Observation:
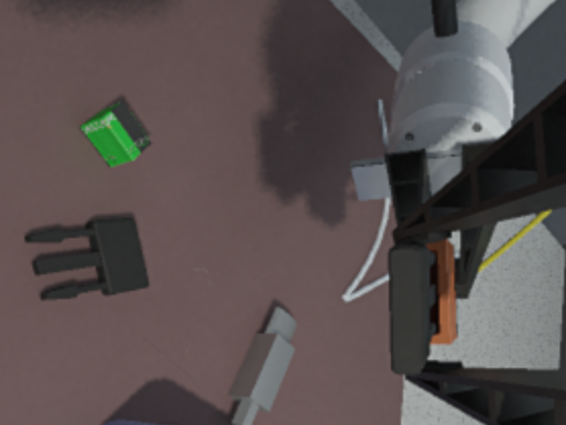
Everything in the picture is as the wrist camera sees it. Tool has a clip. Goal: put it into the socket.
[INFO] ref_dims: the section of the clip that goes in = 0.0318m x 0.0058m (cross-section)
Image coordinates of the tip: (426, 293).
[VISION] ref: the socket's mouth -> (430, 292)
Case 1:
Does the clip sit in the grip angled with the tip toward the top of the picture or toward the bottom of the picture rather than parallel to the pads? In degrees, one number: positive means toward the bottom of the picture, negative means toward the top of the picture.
-6
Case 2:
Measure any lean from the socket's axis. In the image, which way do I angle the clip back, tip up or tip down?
Tip down
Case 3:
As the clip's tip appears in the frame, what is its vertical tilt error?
Tip tilted up
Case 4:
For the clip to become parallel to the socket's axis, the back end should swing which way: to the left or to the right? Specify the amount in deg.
left, 1 degree
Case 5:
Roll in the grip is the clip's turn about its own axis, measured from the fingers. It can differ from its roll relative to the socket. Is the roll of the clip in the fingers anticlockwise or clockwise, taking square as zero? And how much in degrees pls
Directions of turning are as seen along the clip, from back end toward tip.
clockwise, 5 degrees
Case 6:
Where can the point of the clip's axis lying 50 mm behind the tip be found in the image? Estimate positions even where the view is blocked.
(406, 310)
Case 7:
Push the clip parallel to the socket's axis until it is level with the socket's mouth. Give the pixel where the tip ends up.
(430, 293)
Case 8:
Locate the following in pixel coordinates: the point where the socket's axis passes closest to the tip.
(426, 292)
